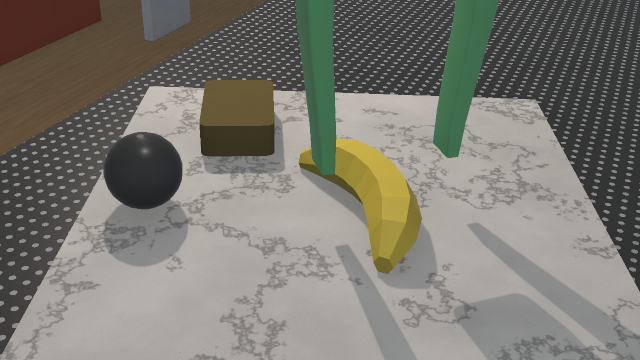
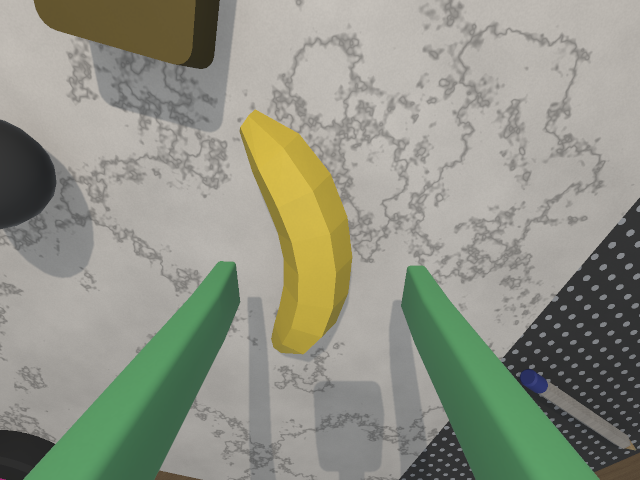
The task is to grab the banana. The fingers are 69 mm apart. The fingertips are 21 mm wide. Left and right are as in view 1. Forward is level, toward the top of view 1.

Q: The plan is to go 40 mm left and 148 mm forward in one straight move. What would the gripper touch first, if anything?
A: Nothing
